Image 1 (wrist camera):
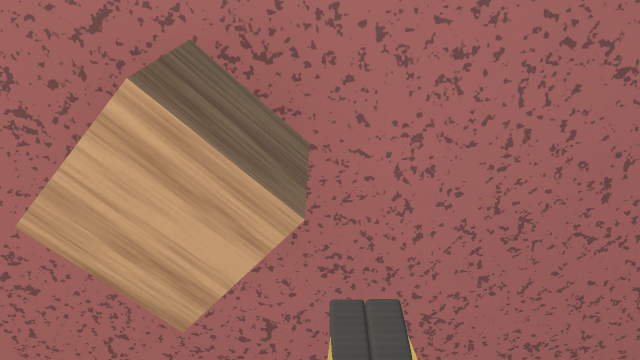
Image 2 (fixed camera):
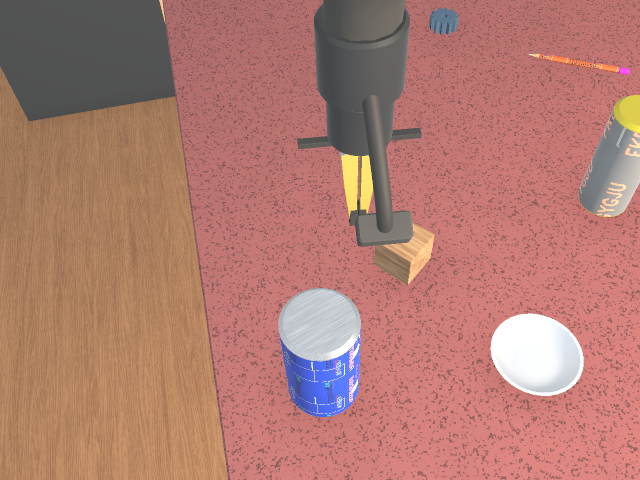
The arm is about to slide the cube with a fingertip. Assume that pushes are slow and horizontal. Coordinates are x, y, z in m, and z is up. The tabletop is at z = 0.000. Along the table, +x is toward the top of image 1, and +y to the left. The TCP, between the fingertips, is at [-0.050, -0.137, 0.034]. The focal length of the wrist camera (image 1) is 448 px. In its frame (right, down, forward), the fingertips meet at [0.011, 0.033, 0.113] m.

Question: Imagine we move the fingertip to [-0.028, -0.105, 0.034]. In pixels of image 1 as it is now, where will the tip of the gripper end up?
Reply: [231, 235]

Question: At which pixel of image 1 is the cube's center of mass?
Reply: [186, 178]

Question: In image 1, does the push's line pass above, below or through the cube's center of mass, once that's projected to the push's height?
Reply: Through it

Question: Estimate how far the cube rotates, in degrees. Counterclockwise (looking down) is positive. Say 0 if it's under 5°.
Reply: 0

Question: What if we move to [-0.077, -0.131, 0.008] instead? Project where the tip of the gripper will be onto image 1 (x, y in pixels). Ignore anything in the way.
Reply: [336, 317]

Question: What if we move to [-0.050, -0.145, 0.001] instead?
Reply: [379, 237]

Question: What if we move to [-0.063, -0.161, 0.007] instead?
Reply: [432, 280]

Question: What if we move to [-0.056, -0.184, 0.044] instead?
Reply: [565, 356]
